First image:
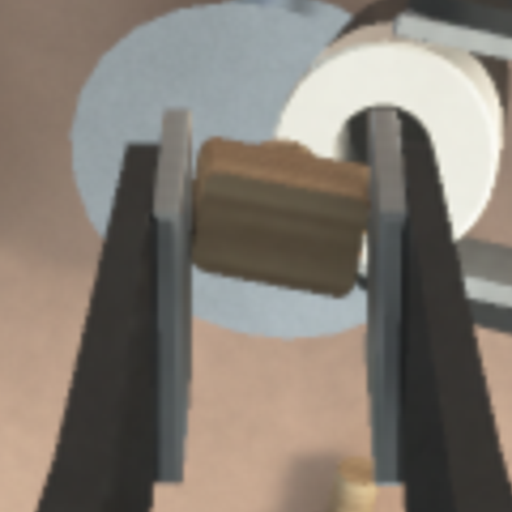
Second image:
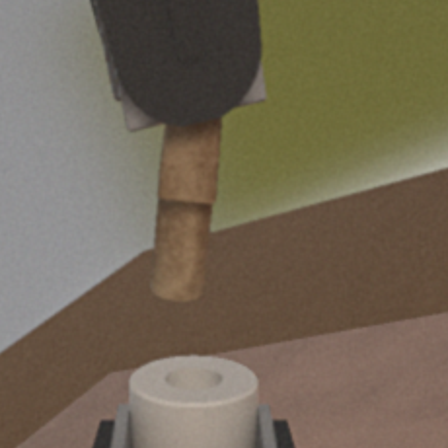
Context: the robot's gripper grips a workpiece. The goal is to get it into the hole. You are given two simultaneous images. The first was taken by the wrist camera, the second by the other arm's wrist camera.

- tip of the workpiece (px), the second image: (176, 290)
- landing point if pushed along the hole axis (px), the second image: (177, 360)

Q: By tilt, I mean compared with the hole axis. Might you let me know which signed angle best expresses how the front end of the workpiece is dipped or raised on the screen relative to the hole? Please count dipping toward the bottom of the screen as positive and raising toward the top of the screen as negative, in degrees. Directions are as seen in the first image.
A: +4°

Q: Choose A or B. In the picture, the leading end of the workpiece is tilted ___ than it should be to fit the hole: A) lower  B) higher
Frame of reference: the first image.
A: A

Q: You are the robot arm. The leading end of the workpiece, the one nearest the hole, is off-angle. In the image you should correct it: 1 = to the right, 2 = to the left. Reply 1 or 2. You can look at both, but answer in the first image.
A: 1

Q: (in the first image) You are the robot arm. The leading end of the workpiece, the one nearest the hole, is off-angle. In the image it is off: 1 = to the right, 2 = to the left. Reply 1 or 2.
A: 2

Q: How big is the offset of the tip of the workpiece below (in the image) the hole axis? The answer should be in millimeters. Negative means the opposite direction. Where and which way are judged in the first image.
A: +1.1
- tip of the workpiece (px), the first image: (280, 187)
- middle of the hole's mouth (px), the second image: (193, 378)
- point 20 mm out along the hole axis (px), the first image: (364, 194)
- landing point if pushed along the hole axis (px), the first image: (294, 167)
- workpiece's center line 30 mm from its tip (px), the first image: (279, 224)
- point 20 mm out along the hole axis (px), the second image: (193, 238)
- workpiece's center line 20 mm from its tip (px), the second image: (190, 151)
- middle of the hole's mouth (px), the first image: (383, 154)

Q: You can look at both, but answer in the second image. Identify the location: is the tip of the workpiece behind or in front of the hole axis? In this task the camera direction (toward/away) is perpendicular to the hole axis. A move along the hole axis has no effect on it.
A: behind
